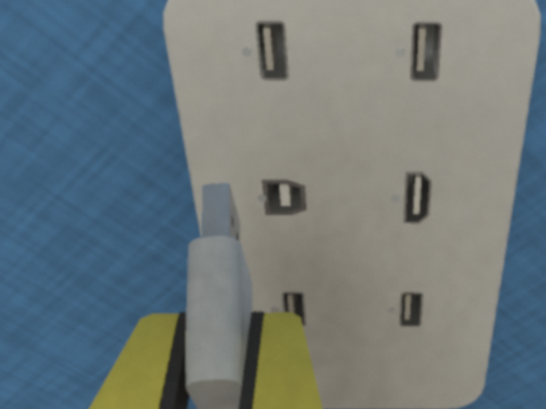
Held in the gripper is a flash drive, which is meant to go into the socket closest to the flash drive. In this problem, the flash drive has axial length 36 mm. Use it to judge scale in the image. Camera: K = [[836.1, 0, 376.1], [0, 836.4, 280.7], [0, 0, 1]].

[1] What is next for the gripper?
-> Tilt the flash drive's tail end 9 deg left and 15 deg toward the camera, pivoting on its leading end. Shift the flash drive 4.2 mm right and 5.0 mm toward the camera. Then push it straight in.
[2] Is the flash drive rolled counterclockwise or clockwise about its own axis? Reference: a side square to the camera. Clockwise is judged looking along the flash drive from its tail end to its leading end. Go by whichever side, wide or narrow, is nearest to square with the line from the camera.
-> counterclockwise
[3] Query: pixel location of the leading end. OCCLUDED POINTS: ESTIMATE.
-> (221, 202)
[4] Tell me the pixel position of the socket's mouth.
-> (272, 51)
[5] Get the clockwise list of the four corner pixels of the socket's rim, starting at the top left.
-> (257, 23), (282, 23), (286, 78), (262, 78)
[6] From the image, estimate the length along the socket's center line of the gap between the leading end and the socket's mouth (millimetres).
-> 45.3
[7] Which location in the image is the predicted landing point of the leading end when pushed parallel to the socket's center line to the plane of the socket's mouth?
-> (248, 67)
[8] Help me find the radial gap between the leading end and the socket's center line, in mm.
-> 6.5
